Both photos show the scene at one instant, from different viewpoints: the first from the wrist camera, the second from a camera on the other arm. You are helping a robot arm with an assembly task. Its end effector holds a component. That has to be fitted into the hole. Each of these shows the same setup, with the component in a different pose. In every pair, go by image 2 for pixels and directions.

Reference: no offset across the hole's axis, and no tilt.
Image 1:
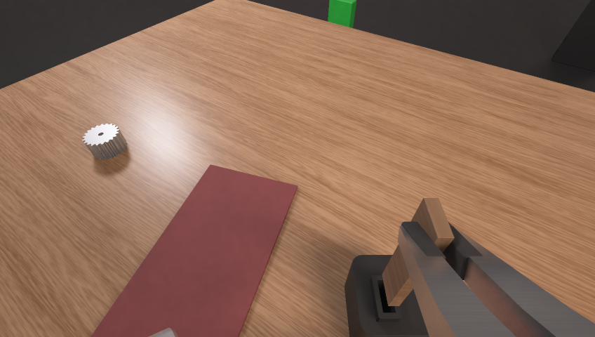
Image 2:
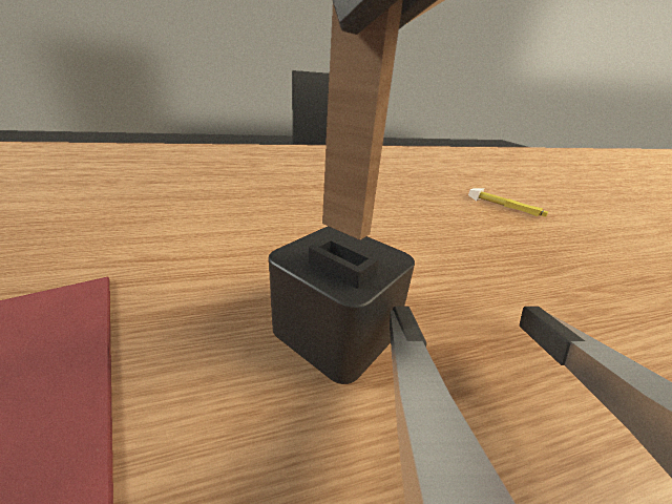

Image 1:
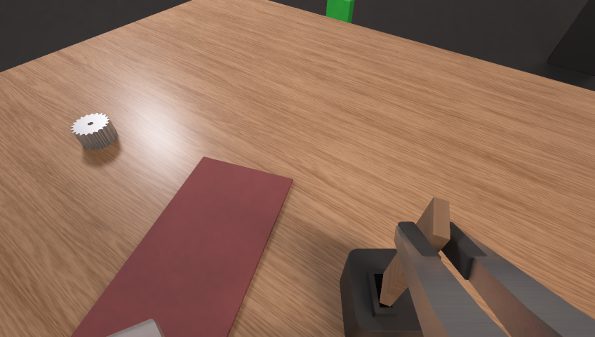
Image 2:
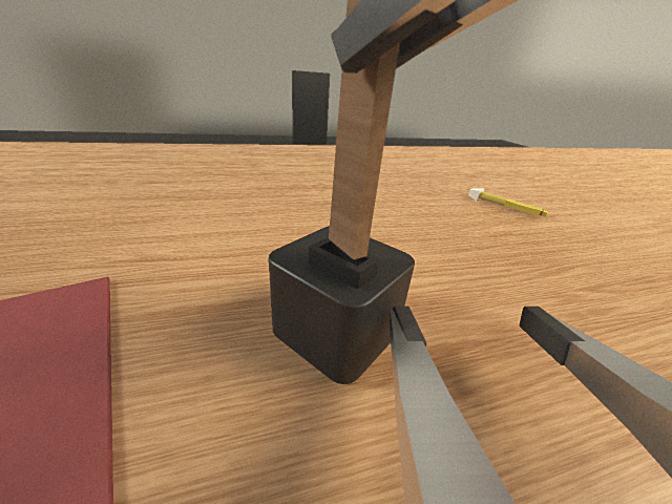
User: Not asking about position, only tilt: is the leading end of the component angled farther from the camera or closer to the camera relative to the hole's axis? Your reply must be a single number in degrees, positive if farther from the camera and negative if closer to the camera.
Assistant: -1
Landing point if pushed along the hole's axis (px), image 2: (346,251)

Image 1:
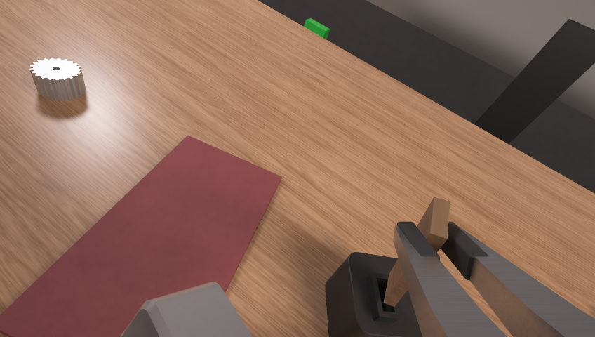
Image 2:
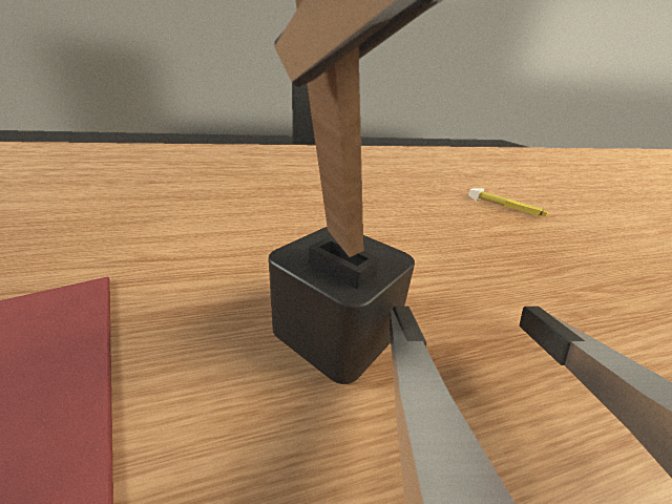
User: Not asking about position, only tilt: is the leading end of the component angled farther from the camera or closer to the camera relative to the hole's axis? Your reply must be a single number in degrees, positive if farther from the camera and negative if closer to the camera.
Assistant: +16
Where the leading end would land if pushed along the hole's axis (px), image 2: (344,249)
